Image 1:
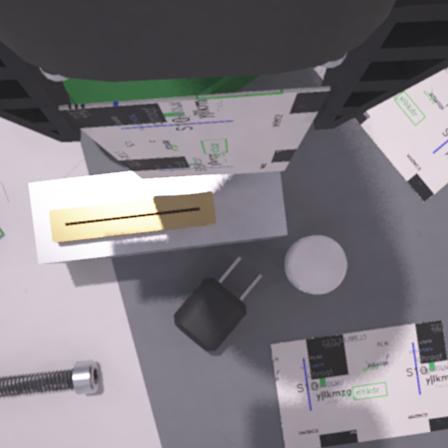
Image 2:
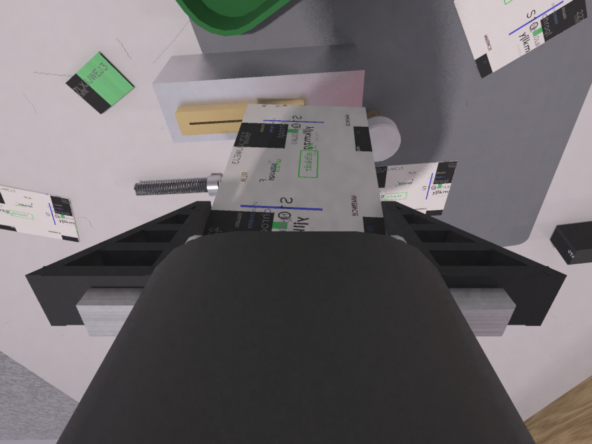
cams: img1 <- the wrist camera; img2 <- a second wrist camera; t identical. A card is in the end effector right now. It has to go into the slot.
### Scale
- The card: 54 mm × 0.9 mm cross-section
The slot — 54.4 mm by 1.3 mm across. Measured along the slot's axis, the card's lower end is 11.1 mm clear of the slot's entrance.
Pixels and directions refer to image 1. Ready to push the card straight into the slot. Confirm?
No. Tilt the card's rear end 4° right, pivoting on its leading end. Roll it 4° counterclockwise, as seen from its rear end. Shift the card 31.9 mm left and 15.1 mm down in the image. Then push it straight in.
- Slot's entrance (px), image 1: [132, 216]
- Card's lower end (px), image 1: [212, 174]
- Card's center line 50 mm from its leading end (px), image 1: [203, 142]
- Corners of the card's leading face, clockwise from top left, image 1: [145, 177], [280, 168], [280, 171], [145, 179]
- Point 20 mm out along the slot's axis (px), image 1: [124, 211]
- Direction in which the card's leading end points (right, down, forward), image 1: [0.06, 0.00, 1.00]
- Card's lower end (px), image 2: [306, 106]
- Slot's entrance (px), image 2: [241, 120]
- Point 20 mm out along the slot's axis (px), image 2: [236, 141]
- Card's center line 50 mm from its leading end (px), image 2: [300, 171]
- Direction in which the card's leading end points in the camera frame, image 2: [0.07, -0.71, 0.70]
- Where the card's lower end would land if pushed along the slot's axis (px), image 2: [305, 95]
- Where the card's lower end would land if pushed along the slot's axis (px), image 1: [212, 179]
